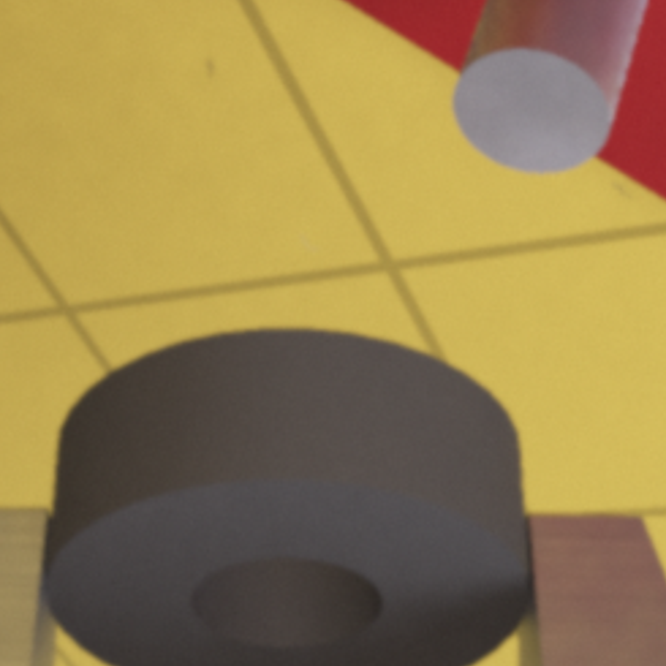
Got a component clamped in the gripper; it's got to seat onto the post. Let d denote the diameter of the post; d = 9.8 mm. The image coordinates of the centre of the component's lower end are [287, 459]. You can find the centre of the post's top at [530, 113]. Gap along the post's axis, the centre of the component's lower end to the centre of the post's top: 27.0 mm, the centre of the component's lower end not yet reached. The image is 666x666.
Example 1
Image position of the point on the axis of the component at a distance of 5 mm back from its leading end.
[287, 536]
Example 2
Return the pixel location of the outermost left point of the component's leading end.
[57, 438]
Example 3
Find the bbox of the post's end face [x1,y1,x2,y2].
[453, 49, 610, 173]
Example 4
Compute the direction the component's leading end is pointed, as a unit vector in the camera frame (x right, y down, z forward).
[0.02, -0.87, 0.49]
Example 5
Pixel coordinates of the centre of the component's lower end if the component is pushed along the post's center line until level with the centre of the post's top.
[407, 137]
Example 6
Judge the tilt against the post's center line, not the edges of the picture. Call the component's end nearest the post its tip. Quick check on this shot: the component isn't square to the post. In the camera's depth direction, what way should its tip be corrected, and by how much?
Away from the camera, 3.4°
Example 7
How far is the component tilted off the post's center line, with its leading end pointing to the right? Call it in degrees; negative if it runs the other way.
-16.6
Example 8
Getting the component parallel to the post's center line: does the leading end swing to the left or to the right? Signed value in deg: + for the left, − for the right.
-16.6
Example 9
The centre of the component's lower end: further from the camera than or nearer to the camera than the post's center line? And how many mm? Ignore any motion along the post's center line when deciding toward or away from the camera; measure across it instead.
5.2 mm further
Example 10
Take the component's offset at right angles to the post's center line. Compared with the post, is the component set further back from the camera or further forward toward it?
Further back
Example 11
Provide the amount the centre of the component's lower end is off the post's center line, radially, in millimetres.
8.5
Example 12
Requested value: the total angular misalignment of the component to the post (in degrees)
17.0
